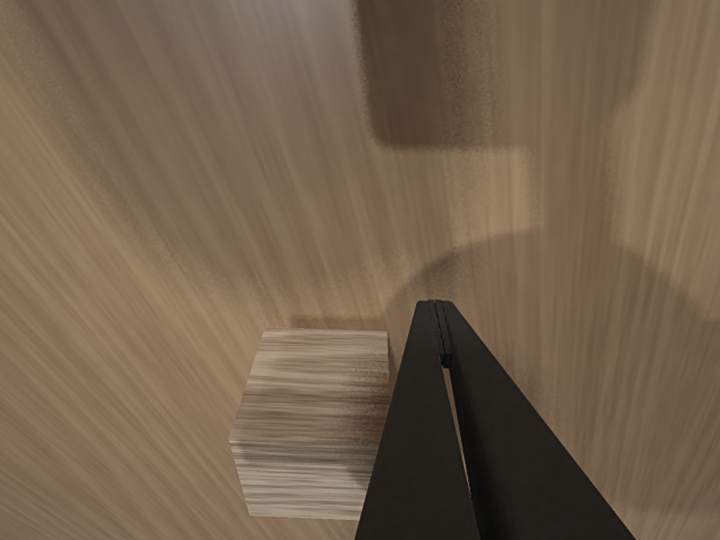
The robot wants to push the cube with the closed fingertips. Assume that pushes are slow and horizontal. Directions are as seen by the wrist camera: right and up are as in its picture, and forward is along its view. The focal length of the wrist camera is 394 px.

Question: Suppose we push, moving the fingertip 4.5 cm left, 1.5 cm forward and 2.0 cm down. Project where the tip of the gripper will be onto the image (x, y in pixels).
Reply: (272, 370)

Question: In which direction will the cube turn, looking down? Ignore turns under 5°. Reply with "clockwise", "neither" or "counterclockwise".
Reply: counterclockwise

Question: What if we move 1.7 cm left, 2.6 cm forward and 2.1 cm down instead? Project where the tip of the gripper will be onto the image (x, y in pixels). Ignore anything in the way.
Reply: (367, 363)

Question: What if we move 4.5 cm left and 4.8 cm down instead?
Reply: (260, 490)

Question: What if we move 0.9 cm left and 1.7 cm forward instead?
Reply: (392, 301)
